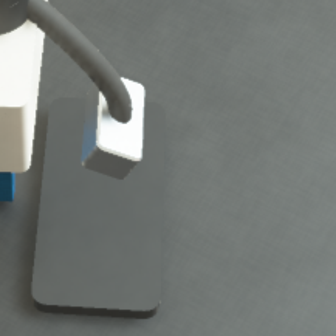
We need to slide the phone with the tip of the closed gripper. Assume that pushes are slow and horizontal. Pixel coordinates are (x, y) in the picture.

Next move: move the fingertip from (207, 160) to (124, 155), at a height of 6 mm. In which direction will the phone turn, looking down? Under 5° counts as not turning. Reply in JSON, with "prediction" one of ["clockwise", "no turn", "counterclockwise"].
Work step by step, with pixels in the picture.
In the picture, it goes mostly left.
The center of mass is at (101, 201).
The push's line passes above the center of mass.
Pushing left, above the center of mass, turns it counterclockwise.
Answer: {"prediction": "counterclockwise"}
